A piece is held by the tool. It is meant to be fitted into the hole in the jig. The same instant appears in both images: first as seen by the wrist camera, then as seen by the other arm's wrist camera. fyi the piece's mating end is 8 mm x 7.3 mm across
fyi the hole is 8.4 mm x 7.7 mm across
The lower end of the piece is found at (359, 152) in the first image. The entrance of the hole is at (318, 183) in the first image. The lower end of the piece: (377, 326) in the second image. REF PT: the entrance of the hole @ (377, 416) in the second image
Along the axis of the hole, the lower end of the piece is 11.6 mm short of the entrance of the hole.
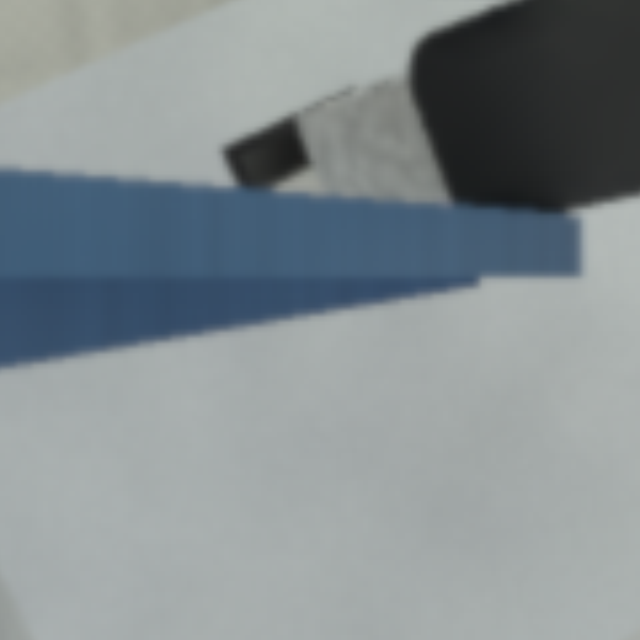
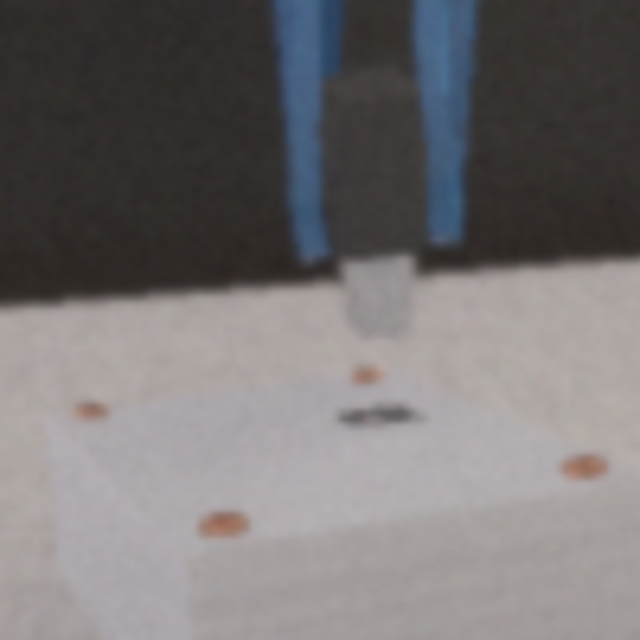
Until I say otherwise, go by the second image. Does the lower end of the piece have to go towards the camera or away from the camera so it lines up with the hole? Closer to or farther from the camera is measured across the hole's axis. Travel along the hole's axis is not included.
towards
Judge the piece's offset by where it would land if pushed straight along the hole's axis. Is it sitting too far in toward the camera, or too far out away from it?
Too far out away from it
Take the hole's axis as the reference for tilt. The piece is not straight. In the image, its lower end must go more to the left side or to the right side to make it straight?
right
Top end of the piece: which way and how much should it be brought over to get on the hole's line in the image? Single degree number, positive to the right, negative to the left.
-2°
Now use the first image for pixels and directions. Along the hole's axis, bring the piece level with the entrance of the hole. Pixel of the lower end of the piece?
(299, 173)
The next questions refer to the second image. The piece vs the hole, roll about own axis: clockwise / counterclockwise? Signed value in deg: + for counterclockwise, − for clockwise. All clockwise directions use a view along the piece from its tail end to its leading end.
-2
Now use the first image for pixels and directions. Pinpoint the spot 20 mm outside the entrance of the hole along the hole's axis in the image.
(430, 146)
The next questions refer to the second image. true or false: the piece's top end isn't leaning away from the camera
true
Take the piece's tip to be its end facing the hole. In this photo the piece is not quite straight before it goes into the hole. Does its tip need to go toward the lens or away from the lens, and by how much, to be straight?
Toward the lens, 19°
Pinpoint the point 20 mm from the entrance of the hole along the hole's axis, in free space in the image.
(366, 262)
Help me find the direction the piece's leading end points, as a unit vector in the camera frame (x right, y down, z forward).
[0.01, 0.86, 0.51]
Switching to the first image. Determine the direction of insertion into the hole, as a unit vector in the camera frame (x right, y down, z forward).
[-0.52, 0.10, 0.85]
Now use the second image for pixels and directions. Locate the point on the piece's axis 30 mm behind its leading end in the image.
(371, 104)
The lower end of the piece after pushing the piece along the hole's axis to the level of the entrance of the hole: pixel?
(383, 413)
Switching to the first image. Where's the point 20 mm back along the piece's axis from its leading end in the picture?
(587, 89)
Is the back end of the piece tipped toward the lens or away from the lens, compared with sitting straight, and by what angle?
Away from the lens, 19°
